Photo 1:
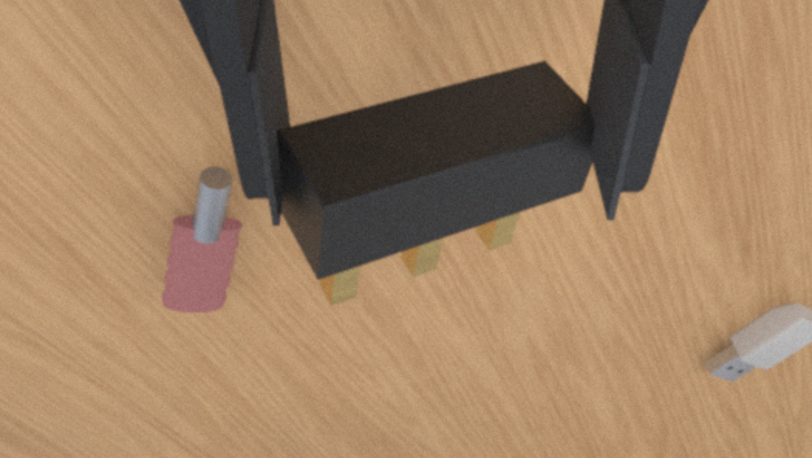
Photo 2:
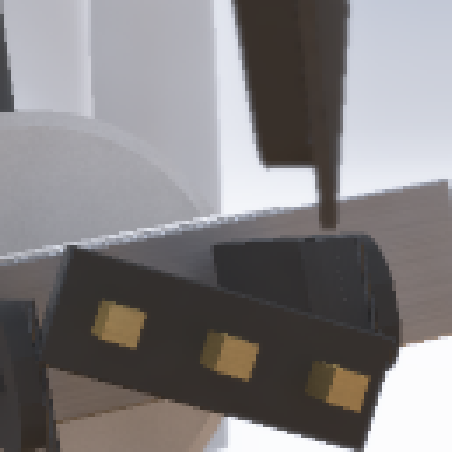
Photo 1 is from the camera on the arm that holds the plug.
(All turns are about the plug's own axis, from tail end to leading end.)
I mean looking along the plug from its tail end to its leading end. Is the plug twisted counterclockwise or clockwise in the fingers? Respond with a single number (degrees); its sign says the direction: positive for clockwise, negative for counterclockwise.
-27
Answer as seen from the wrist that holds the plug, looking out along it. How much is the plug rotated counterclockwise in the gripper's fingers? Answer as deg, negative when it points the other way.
27
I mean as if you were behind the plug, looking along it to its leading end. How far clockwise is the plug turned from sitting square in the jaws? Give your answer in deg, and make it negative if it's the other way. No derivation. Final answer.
-27
